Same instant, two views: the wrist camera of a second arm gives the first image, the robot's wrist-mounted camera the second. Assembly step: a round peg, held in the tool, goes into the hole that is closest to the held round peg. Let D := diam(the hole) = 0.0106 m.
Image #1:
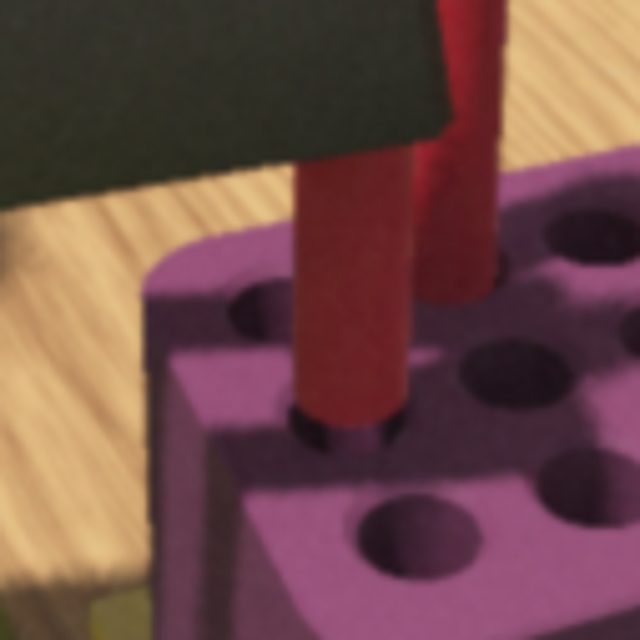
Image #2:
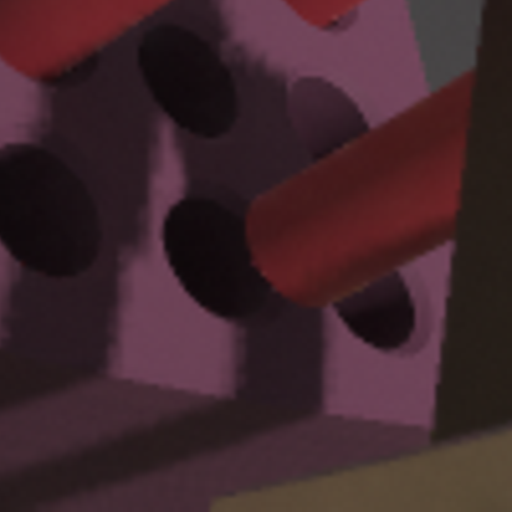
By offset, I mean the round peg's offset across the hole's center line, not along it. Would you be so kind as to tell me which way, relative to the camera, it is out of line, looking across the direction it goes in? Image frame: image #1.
Toward the camera
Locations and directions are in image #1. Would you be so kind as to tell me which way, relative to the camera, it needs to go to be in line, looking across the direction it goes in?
Away from the camera
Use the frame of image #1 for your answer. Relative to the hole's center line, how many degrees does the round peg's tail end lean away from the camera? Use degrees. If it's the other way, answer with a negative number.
0
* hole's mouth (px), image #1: [347, 407]
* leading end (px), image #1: [350, 399]
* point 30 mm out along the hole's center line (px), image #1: [352, 119]
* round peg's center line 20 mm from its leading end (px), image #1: [353, 206]
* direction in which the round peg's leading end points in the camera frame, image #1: [-0.04, 0.88, 0.47]
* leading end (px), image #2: [285, 255]
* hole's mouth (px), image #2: [225, 252]
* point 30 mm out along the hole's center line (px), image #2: [510, 87]
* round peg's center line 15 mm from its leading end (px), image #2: [423, 178]
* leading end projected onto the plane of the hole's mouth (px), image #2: [256, 270]
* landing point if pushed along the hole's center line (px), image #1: [349, 430]
